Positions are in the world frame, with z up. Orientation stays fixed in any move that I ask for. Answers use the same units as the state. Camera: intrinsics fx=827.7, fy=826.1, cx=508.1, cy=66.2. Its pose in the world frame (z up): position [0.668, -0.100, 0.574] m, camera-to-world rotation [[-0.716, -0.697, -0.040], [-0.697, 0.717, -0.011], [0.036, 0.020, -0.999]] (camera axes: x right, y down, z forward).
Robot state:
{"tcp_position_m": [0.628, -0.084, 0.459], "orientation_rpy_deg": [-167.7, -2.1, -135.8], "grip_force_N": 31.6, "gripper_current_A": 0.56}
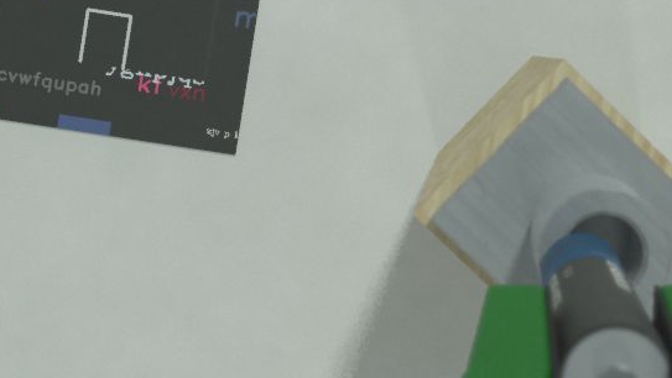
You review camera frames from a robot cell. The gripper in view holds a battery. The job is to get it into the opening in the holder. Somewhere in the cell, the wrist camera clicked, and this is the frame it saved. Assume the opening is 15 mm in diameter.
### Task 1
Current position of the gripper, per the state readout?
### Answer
[0.628, -0.084, 0.459]
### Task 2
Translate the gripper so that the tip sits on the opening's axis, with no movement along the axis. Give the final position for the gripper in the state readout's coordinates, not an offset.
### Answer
[0.626, -0.089, 0.459]
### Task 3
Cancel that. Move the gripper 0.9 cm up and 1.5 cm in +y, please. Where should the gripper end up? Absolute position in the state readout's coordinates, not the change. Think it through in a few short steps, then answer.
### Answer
Now at [0.628, -0.084, 0.459]
Move by [0.000, 0.015, 0.009]
x: 0.628 + 0.000 = 0.628
y: -0.084 + 0.015 = -0.069
z: 0.459 + 0.009 = 0.468
Final answer: [0.628, -0.069, 0.468]
